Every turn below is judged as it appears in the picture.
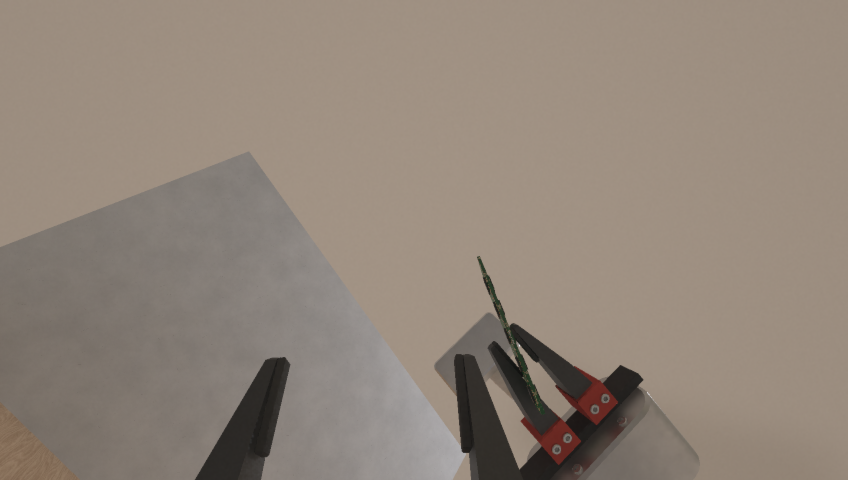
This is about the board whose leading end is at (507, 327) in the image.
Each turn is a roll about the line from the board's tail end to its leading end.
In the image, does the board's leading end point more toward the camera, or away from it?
toward
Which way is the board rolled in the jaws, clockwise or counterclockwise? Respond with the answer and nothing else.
clockwise
